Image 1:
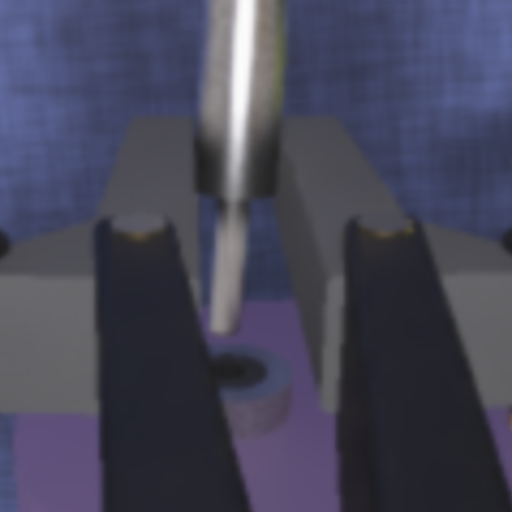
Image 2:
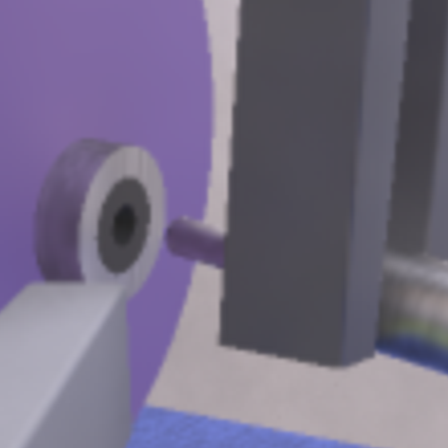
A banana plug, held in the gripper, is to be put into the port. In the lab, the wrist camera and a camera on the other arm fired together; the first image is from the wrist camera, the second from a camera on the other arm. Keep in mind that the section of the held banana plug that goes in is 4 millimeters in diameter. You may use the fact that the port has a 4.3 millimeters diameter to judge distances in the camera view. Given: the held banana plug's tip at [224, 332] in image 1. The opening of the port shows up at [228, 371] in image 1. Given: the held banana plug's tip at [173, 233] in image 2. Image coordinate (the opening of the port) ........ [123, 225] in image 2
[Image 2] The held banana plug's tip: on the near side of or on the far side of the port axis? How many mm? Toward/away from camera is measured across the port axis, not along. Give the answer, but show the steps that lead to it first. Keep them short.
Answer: Image 2: tip at [173, 233], port at [123, 225]
Image 1: tip at [224, 332], port at [228, 371]
Let g be the gap along the axis, d the offset away from image 2's camera, and s the offset downward in image 2
s ≈ -0.1 mm
In image 2 it looks 5.0 mm out along the axis: 0.86 g + 0.51 d = 5.0
In image 1 it looks -0.5 mm across the axis (right is positive): -0.99 d + 0.13 s = -0.5
Solving: g = 5.5 mm, d = 0.5 mm
Answer: Far side, 0.5 mm
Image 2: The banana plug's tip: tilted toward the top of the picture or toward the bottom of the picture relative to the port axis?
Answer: Up
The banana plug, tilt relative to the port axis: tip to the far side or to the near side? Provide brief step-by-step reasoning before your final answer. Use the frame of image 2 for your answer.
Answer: If it were straight, the banana plug would be seen about 61° from end-on
It's seen about 59° from end-on
Its back end leans 61 - 59 = 2° to the near side, so its tip points to the far side
Answer: Far side
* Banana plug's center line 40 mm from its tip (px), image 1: [245, 6]
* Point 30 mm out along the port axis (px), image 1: [231, 141]
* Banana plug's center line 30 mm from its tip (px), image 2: [439, 315]
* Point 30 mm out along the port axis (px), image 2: [396, 273]
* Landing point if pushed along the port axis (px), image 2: [126, 225]
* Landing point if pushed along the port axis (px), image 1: [223, 371]
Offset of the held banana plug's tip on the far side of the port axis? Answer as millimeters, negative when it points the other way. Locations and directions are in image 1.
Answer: 0.0
